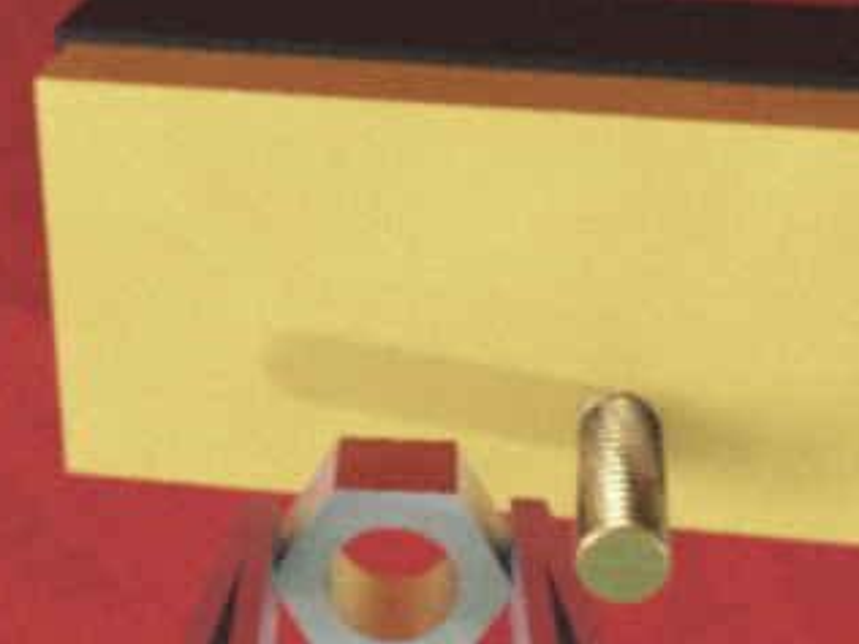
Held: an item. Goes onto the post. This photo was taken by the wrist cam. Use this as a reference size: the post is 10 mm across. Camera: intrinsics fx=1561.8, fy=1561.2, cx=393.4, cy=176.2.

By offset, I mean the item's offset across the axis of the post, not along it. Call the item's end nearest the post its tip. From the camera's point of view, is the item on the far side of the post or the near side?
The near side

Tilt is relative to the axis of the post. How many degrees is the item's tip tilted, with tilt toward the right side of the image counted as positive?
-5°

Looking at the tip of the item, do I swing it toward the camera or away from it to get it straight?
Toward

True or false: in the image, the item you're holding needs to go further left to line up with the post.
False
